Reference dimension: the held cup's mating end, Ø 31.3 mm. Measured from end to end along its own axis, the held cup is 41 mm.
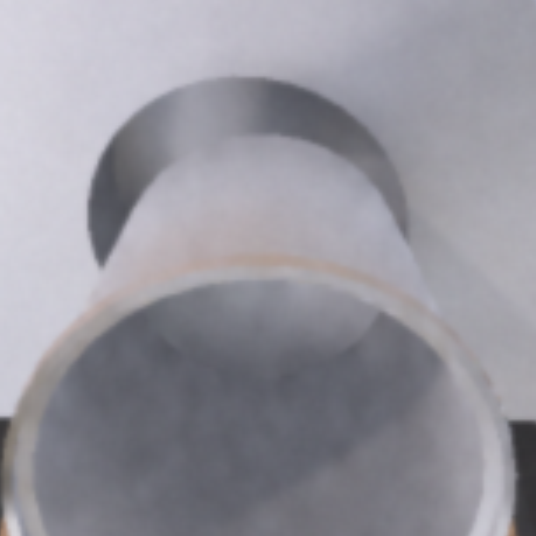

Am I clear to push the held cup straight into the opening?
Not yet. Tilt the held cup's back end 5 deg left, pivoting on its leading end. Shift the held cup 2.5 mm left. Then slide it straight in.
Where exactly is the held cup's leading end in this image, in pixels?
(261, 260)
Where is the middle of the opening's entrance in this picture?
(247, 225)
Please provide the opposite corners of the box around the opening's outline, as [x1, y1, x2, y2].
[87, 76, 408, 363]
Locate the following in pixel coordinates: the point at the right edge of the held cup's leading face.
(397, 282)
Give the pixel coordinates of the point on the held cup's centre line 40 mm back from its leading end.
(259, 484)
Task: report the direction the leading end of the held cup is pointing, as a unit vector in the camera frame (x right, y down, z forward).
[-0.02, -0.33, 0.94]
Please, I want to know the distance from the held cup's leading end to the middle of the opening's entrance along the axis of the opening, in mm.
7.9 mm
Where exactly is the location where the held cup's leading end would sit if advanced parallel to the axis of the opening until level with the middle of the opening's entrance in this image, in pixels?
(268, 227)
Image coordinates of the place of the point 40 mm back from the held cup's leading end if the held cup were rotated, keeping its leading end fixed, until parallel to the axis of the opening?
(219, 485)
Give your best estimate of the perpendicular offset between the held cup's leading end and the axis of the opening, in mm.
2.5 mm
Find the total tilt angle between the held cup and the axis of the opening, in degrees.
5 deg
